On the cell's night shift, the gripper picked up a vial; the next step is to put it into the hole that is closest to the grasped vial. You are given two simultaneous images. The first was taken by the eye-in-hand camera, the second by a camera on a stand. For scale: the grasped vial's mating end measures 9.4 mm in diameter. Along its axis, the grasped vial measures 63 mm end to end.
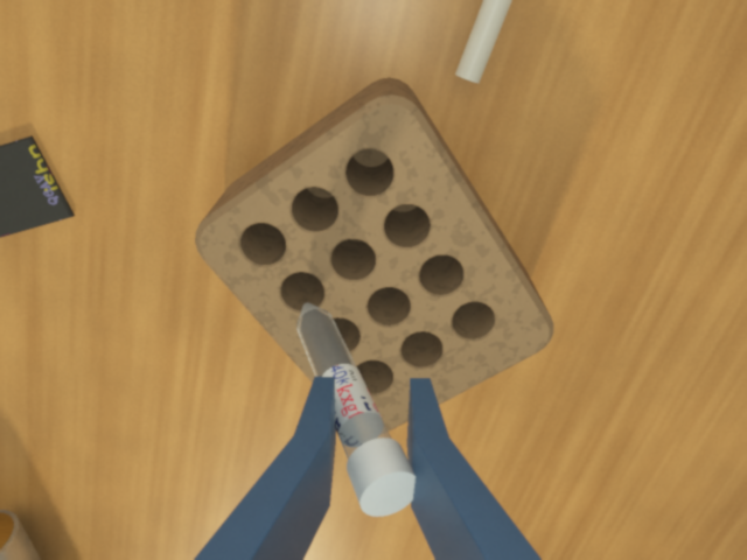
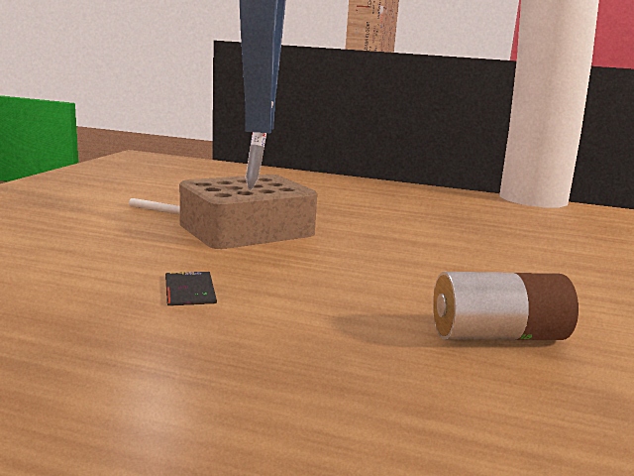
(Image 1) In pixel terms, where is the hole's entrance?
(302, 292)
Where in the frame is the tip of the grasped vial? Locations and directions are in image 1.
(307, 306)
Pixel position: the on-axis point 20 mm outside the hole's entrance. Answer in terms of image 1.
(292, 331)
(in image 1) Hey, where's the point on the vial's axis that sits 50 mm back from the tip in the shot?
(367, 442)
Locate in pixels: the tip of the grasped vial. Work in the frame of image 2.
(249, 190)
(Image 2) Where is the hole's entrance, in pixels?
(245, 193)
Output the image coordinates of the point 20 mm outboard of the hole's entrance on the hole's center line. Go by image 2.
(245, 164)
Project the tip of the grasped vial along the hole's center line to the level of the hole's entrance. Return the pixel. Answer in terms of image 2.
(249, 192)
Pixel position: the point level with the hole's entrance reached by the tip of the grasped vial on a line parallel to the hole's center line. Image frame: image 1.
(307, 303)
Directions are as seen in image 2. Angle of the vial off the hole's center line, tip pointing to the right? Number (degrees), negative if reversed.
-8
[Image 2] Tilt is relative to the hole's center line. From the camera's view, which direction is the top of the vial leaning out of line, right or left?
Right
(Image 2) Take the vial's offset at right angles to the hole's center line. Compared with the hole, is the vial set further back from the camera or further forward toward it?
Further back
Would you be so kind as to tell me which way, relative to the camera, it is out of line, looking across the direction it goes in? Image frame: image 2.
Away from the camera
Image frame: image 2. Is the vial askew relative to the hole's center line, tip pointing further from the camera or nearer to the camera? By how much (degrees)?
Nearer, 19°
